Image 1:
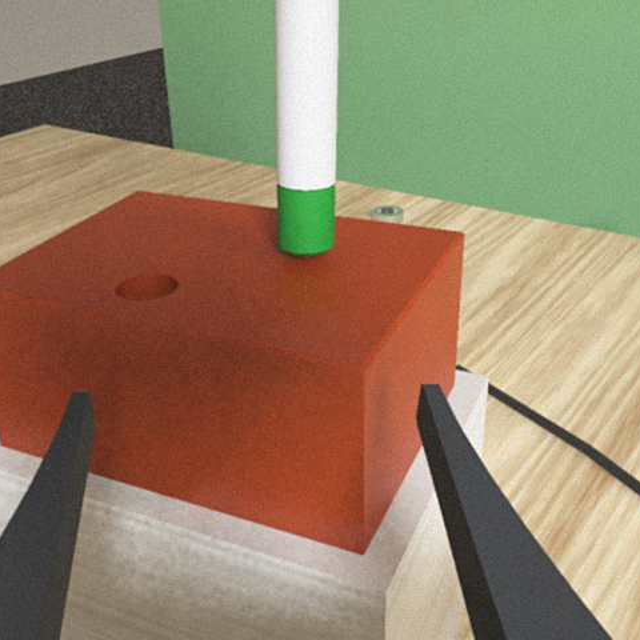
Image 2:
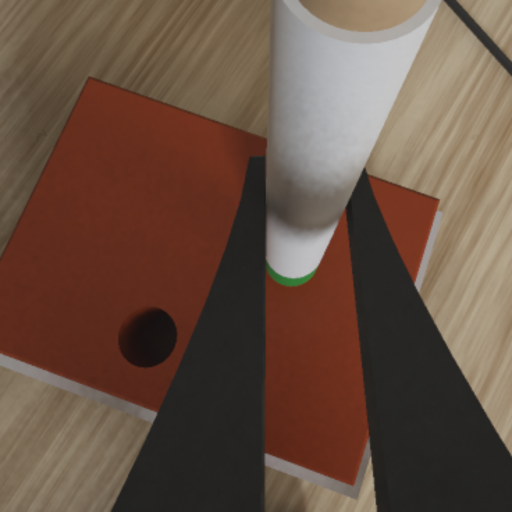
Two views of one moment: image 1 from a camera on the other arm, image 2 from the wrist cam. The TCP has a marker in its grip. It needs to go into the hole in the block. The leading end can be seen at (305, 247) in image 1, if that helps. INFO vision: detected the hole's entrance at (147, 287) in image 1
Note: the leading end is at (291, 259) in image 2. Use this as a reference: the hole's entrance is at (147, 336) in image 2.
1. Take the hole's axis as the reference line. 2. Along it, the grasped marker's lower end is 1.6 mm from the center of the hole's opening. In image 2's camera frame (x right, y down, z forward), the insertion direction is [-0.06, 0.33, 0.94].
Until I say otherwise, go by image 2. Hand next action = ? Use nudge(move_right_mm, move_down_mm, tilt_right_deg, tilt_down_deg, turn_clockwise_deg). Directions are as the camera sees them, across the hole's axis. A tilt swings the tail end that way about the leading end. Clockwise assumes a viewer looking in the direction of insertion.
nudge(-28.9, 15.5, -2, 2, 0)
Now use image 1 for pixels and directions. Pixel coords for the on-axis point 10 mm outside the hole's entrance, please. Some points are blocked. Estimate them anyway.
(140, 237)
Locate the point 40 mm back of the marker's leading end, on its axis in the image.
(306, 38)
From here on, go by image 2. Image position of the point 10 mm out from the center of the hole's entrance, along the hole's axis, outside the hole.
(138, 335)
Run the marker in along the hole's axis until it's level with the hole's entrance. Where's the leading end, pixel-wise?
(291, 260)
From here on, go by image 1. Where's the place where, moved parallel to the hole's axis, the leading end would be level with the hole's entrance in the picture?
(306, 255)
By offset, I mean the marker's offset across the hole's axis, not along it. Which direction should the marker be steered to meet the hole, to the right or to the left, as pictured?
It should be steered to the left.
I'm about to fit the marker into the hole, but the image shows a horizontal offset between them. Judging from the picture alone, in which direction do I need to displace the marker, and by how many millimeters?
Left, 31 mm.
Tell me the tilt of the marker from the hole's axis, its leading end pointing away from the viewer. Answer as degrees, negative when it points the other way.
-1
